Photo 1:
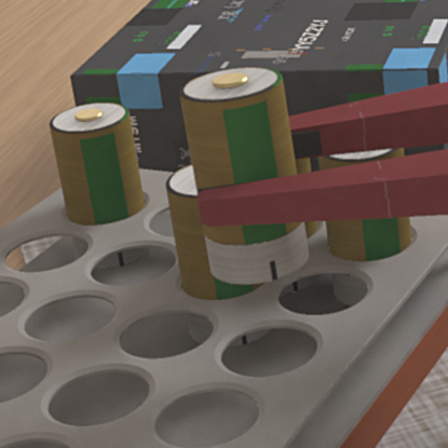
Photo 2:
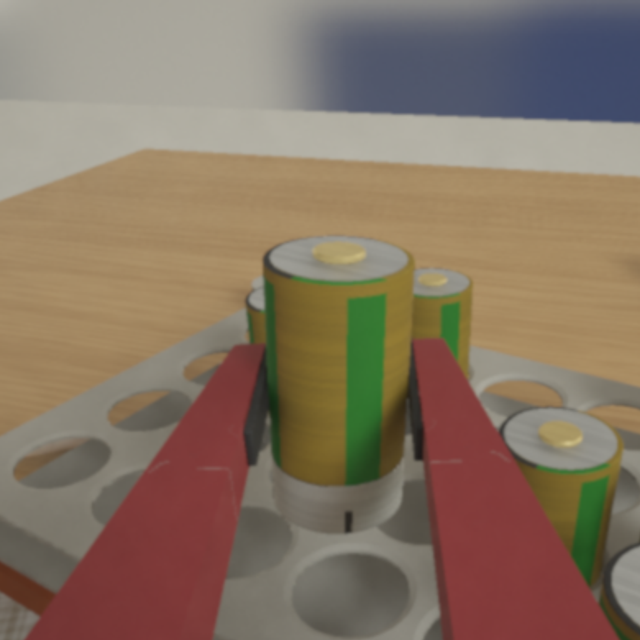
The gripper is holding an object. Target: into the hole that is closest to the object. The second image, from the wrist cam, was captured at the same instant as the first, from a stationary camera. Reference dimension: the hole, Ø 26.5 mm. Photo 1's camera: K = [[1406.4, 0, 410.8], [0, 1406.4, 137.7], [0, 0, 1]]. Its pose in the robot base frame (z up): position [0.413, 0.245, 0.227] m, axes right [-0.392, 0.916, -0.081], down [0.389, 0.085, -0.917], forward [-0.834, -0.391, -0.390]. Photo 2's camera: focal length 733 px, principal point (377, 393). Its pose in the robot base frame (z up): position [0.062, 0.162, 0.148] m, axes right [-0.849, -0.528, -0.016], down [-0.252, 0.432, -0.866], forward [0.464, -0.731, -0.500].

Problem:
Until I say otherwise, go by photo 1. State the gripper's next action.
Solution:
Swing the object's tail end 3° towards the camera, pivoting on its tip. Shift the object 1 mm left and 2 mm away from the camera. Then push it straight in.
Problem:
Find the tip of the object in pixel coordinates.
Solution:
(260, 262)
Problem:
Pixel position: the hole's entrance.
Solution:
(268, 347)
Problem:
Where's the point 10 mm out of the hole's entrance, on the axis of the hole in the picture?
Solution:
(264, 315)
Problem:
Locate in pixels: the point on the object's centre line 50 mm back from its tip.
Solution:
(230, 83)
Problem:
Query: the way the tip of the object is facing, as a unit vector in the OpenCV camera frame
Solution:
[0.11, 0.93, 0.35]
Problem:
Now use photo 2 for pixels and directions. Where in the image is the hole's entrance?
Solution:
(350, 587)
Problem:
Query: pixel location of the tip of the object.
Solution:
(337, 494)
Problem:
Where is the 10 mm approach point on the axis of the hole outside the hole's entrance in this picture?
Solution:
(348, 553)
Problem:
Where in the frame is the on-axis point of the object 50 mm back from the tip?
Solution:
(339, 256)
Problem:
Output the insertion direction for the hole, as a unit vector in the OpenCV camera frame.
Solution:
[0.02, 0.87, 0.50]
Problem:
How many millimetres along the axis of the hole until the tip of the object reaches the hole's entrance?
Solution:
27 mm
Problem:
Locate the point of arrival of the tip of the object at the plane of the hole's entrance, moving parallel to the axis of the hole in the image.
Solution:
(343, 590)
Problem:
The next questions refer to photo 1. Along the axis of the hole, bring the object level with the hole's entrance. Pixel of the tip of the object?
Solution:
(272, 350)
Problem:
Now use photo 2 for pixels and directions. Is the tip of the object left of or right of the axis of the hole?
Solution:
Left
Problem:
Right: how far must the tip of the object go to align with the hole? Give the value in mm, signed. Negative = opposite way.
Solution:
2
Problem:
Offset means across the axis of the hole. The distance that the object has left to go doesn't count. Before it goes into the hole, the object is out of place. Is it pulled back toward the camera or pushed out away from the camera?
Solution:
Pulled back
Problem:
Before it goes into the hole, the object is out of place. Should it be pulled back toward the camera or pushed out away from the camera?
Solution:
Pushed out
